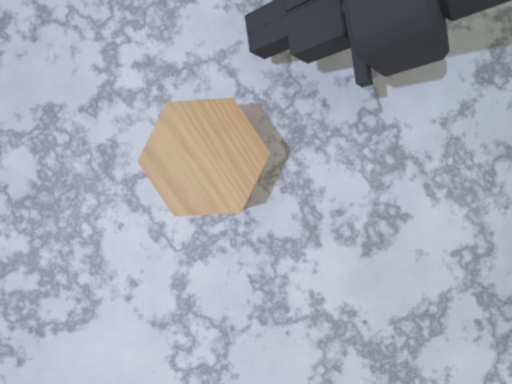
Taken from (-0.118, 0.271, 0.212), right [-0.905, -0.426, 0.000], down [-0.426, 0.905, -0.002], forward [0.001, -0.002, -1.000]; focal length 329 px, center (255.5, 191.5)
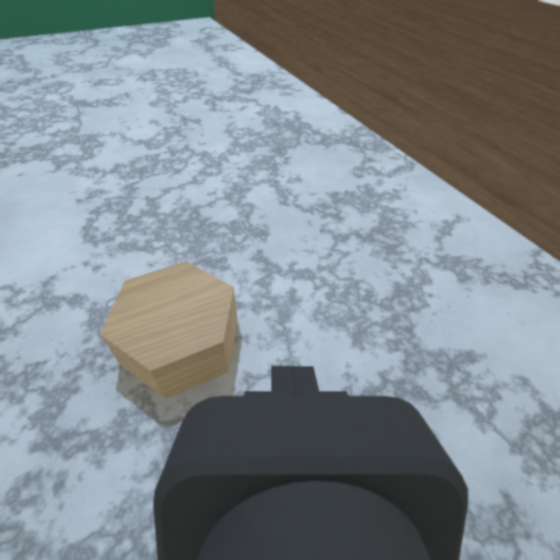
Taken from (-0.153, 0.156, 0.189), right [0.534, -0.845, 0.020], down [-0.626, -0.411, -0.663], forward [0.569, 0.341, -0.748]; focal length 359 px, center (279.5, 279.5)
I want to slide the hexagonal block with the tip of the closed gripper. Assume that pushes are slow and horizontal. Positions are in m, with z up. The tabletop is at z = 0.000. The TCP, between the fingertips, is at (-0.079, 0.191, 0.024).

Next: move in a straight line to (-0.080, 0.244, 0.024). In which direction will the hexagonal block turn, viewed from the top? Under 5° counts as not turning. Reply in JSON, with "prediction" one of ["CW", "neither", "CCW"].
{"prediction": "neither"}

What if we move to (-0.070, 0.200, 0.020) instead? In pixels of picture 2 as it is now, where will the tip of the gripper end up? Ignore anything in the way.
(286, 359)

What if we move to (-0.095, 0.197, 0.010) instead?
(265, 411)

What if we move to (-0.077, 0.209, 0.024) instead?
(265, 358)

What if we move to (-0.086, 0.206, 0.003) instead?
(261, 393)

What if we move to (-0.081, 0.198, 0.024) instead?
(280, 374)

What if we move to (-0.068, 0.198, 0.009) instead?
(291, 368)
